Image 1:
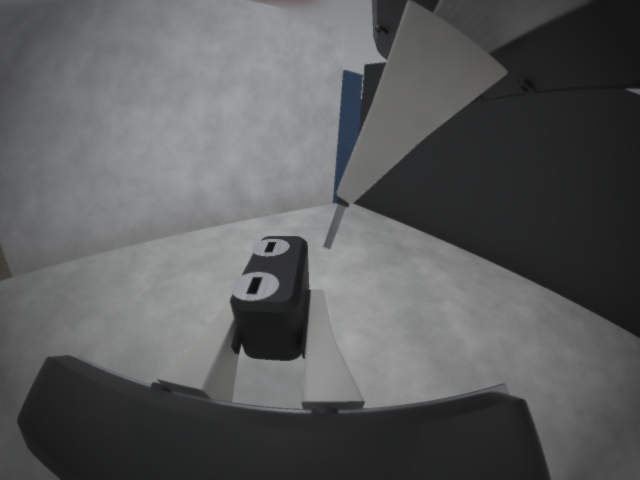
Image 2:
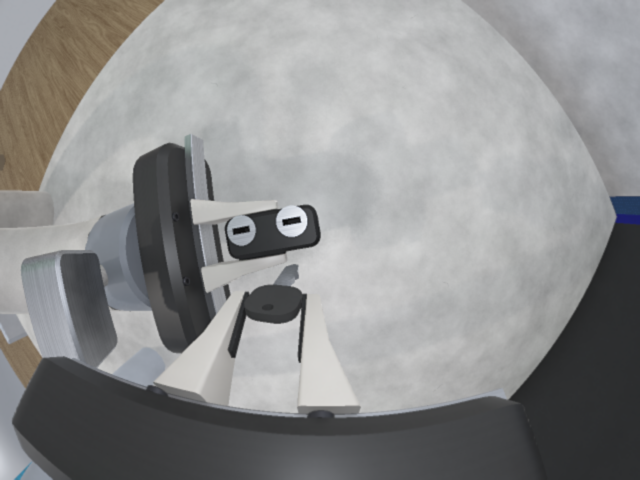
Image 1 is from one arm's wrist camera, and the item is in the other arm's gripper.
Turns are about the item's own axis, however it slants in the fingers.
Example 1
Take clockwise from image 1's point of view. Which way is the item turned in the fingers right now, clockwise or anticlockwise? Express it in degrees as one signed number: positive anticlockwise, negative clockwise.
2
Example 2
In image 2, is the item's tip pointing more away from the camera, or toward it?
away
